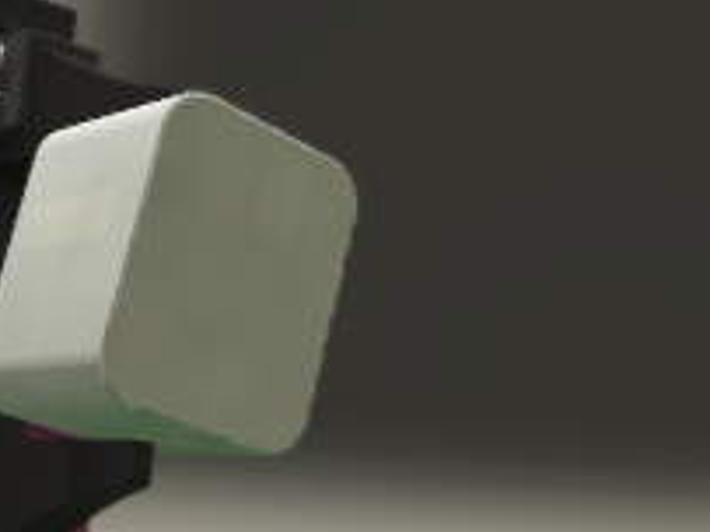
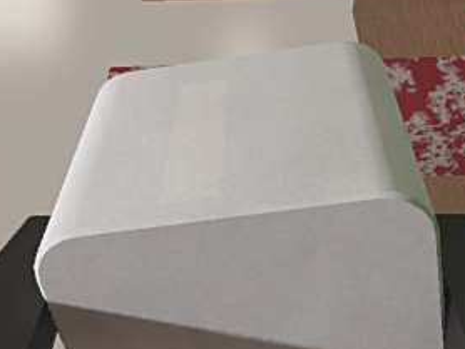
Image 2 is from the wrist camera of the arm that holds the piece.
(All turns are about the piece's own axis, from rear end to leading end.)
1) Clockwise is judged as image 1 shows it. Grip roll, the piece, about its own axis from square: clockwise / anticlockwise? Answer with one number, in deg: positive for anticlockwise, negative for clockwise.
-9

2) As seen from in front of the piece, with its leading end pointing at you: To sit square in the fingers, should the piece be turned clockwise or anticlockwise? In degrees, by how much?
Anticlockwise, 9°

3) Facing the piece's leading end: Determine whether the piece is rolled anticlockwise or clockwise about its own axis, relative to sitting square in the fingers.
Clockwise
